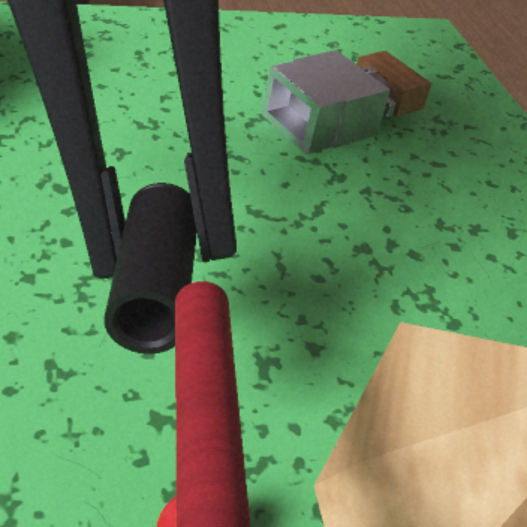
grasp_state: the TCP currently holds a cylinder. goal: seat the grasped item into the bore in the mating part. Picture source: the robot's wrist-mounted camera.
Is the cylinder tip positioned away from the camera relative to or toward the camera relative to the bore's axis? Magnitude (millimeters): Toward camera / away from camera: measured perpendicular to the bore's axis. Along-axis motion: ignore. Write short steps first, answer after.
Tip at [201, 303], bore at [145, 323]
Gap along the axis ≈ 8.6 mm
Pushed straight in, it lands at [204, 272]
Its miss has a component of 57.6 px toward the camera
Scale that way ≈ 3.94 px/mm
Offset = 57.6 / 3.94 = 14.6 mm
Answer: Toward, 14.6 mm

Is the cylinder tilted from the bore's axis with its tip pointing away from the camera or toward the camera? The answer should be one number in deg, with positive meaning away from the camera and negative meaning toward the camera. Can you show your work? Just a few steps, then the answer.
If it were straight, the cylinder would be seen about 42° from end-on
It's seen about 37° from end-on
Its tail end leans 42 - 37 = 5° toward the camera, so its tip points away from the camera
Answer: 5

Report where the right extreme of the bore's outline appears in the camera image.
[174, 327]

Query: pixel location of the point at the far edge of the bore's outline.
[143, 344]

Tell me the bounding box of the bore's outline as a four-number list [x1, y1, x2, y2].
[116, 301, 174, 344]

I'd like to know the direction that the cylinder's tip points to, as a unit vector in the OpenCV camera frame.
[-0.05, -0.42, 0.90]
